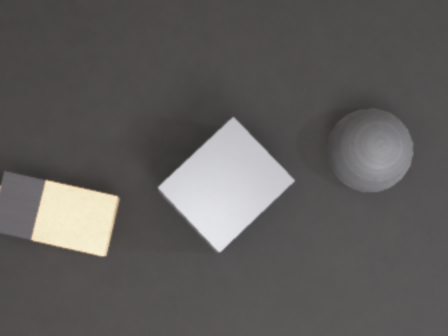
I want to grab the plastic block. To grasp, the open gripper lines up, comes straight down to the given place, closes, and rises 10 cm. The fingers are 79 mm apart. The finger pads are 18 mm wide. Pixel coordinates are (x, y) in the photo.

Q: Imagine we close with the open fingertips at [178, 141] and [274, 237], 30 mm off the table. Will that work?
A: Yes.
